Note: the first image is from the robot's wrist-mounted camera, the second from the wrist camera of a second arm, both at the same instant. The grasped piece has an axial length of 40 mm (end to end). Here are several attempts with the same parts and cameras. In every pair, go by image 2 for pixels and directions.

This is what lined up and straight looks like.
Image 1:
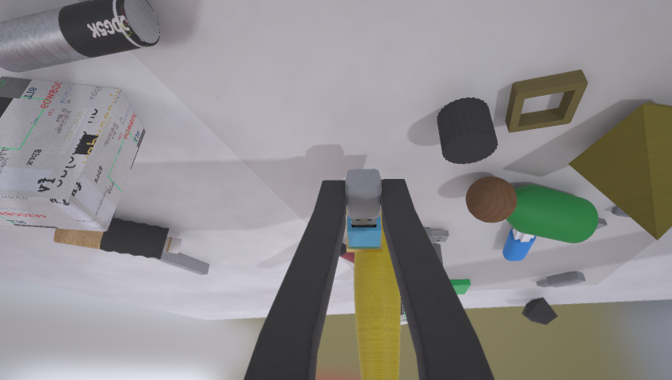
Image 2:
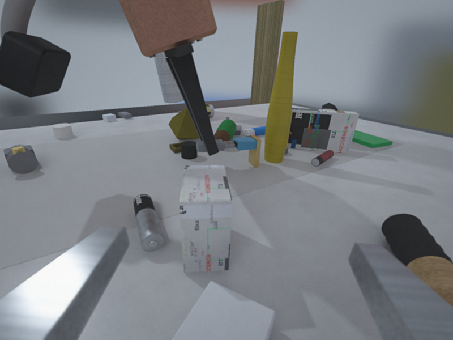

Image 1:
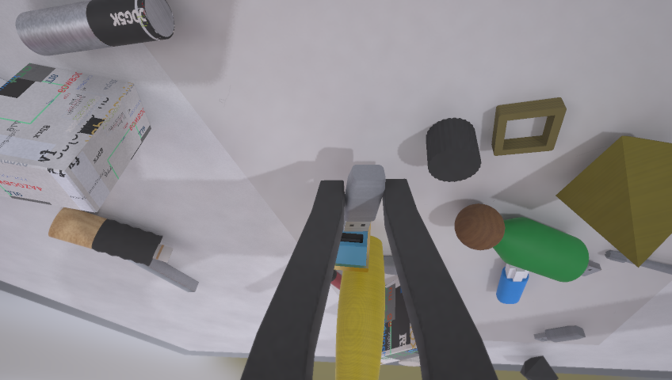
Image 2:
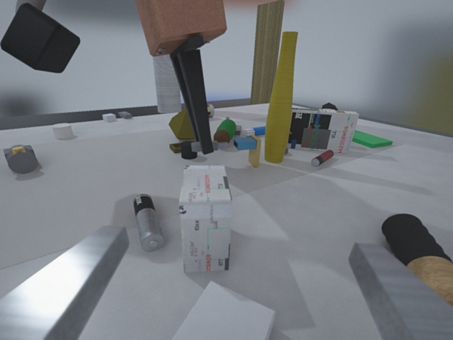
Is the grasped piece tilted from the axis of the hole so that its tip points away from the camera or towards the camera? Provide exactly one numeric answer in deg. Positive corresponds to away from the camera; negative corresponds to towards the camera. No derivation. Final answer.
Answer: -8

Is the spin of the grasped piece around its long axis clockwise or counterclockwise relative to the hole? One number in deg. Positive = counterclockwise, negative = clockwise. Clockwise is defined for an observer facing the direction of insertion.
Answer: 11

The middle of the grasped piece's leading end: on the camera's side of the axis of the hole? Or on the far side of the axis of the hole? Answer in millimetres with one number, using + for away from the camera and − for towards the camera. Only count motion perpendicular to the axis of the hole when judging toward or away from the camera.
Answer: 2.5
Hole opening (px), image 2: x=235, y=144
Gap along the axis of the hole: 8.2 mm

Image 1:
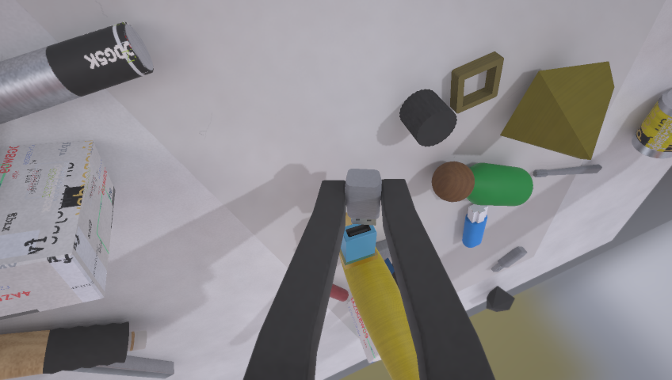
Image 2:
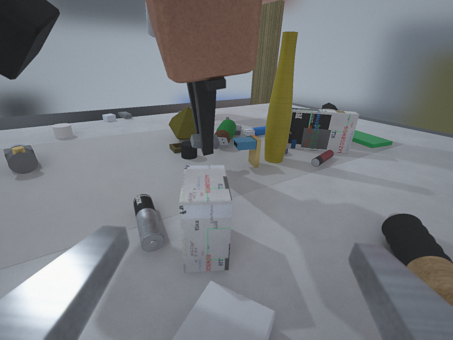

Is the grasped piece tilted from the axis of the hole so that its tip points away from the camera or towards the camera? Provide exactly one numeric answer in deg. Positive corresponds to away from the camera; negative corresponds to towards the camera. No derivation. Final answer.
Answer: 9

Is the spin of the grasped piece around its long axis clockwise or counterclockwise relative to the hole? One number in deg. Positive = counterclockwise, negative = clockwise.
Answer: -26

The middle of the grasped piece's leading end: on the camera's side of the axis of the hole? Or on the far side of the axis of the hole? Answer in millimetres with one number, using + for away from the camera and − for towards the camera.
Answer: 1.5
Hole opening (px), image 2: x=235, y=144
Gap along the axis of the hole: 9.3 mm

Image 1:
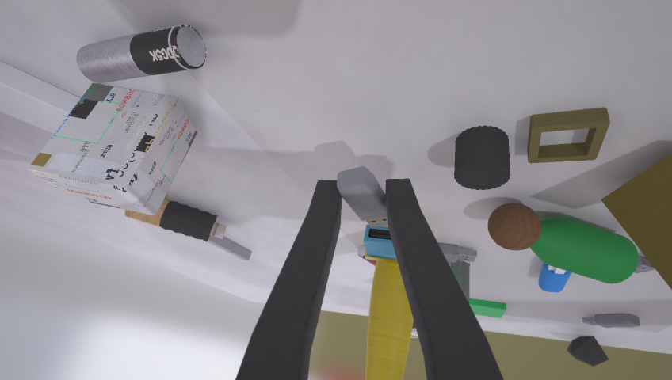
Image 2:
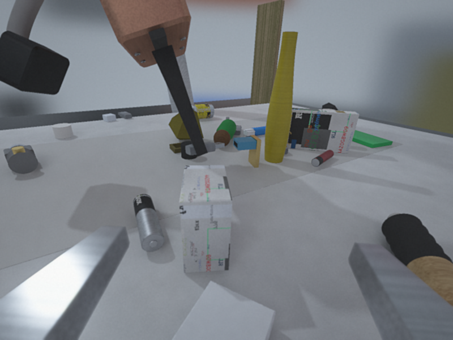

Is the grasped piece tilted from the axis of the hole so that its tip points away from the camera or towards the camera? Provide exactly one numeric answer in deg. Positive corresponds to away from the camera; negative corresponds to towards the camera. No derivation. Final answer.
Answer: 13

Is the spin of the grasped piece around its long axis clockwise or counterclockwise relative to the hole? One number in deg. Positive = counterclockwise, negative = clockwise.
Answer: 10

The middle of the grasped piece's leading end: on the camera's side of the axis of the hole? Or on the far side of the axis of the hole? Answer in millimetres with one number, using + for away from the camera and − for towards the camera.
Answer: 1.9
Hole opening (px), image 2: x=235, y=144
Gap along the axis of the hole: 15.4 mm
